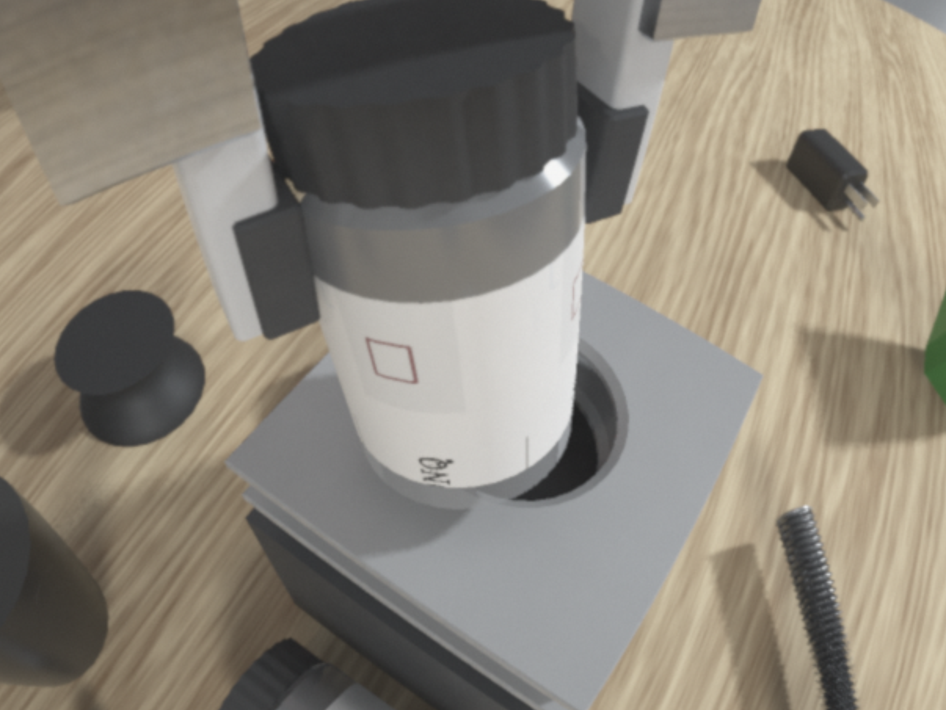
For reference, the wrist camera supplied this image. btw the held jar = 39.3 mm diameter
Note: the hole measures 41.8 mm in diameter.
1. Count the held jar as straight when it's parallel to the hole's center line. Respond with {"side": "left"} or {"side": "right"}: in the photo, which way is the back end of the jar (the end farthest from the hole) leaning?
{"side": "left"}
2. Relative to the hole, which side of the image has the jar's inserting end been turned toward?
Right
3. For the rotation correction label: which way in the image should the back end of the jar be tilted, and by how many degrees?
Right, 9.1°
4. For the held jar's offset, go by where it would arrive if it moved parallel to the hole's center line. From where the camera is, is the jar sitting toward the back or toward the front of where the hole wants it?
front
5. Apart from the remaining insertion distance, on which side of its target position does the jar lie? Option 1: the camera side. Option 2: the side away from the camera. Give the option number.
1
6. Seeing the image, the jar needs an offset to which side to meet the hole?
The right
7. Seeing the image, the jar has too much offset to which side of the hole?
The left
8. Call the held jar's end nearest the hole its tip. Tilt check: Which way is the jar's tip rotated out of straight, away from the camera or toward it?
The tip is rotated 3.8° toward the camera.
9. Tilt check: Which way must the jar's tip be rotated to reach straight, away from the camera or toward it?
The tip must be rotated 3.8° away from the camera.
